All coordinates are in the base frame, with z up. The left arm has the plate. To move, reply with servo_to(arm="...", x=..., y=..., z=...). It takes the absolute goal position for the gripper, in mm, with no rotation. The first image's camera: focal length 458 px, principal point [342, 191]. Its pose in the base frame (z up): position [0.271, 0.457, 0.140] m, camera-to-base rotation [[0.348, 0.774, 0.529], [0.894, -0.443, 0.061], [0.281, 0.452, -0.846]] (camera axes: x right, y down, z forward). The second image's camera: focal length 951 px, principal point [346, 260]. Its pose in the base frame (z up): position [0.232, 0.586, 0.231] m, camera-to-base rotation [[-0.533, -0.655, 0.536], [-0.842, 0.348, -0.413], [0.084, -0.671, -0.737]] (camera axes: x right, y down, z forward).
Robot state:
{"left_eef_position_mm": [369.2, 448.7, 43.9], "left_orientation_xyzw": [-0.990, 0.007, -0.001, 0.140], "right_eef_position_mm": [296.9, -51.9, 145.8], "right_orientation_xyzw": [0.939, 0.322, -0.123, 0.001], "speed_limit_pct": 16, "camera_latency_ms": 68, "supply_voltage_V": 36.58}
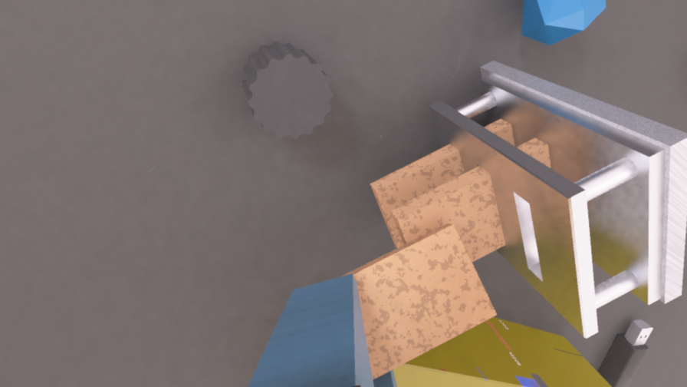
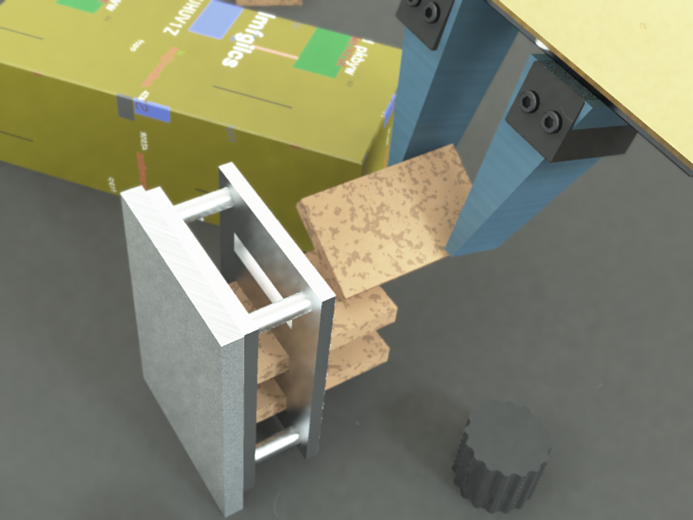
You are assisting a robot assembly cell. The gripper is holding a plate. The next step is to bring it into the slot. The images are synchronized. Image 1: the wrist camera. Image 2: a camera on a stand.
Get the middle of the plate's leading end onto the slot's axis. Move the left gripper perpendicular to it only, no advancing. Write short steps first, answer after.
Now at [369.2, 448.7, 43.9]
Move by [-5.1, 0.0, 4.6]
x: 369.2 - 5.1 = 364.1
y: 448.7 + 0.0 = 448.7
z: 43.9 + 4.6 = 48.5
Answer: servo_to(arm="left", x=364.1, y=448.7, z=48.5)
